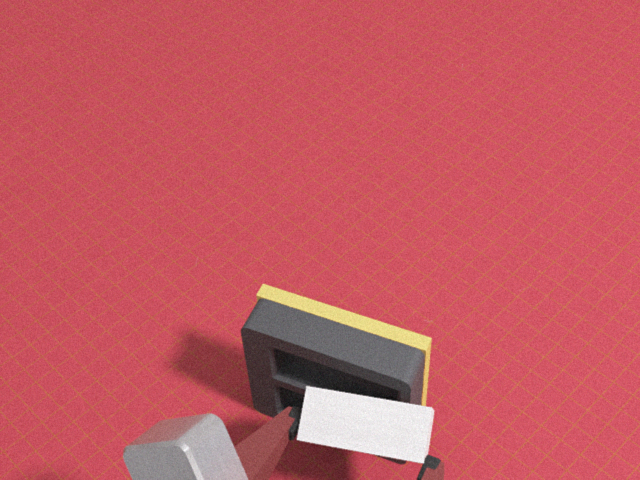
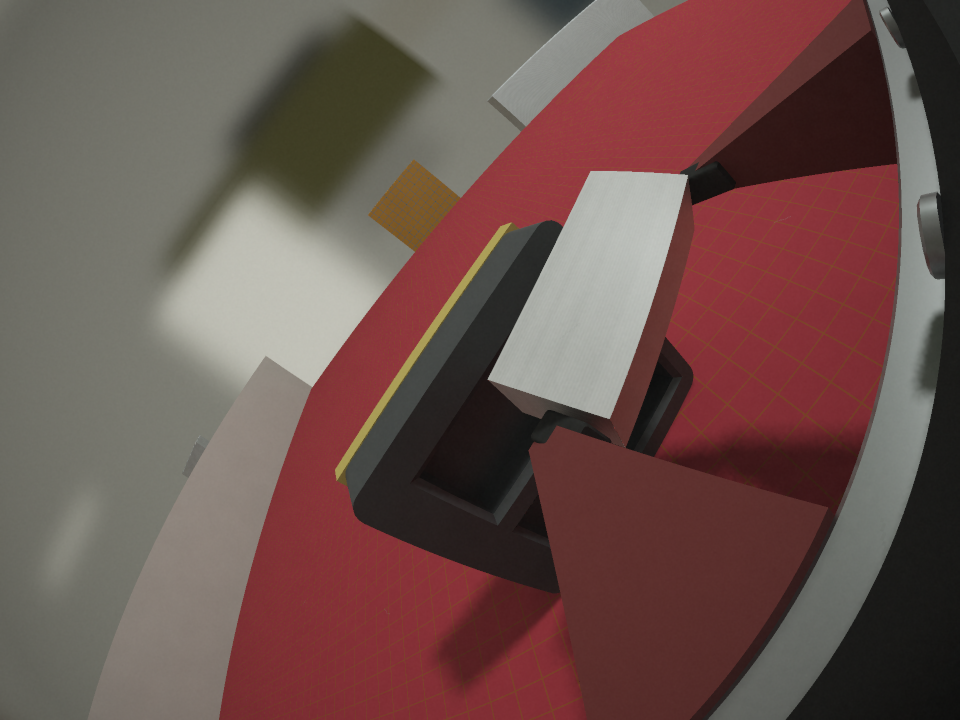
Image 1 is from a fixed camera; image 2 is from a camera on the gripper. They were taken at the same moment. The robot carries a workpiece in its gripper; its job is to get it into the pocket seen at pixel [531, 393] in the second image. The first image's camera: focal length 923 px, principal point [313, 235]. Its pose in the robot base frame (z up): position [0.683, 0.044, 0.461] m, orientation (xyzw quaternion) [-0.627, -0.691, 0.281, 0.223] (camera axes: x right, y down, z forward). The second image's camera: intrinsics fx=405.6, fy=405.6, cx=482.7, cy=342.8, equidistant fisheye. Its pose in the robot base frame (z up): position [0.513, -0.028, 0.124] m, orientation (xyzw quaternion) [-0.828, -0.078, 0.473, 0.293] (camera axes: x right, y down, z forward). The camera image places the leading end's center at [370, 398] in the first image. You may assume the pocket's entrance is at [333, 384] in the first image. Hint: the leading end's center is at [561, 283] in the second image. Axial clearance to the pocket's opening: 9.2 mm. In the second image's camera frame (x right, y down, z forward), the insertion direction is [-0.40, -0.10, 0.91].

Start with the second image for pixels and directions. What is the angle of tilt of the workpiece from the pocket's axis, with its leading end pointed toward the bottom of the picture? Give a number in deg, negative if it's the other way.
-3.0
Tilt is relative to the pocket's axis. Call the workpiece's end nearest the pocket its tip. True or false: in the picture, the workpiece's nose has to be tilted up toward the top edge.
False
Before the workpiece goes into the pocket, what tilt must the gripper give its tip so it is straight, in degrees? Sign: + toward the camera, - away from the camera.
-29.2°
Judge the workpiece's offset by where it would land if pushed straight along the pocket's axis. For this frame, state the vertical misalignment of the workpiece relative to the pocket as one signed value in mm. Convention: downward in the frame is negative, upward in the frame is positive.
+27.6 mm
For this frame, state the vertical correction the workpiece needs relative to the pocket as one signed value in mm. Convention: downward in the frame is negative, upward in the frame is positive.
-27.6 mm
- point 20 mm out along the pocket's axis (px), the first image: [317, 416]
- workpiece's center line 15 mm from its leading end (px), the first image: [365, 430]
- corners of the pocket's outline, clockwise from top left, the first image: [271, 349], [396, 392], [395, 419], [275, 377]
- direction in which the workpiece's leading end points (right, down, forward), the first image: [0.18, -0.96, 0.23]
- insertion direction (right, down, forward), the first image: [0.40, -0.69, 0.60]
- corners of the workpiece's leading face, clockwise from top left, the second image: [590, 170], [608, 220], [522, 412], [487, 379]
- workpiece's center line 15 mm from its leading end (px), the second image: [621, 293]
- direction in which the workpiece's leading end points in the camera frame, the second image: [-0.78, -0.21, 0.59]
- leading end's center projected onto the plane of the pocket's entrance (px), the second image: [540, 284]
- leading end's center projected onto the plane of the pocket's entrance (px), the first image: [377, 383]
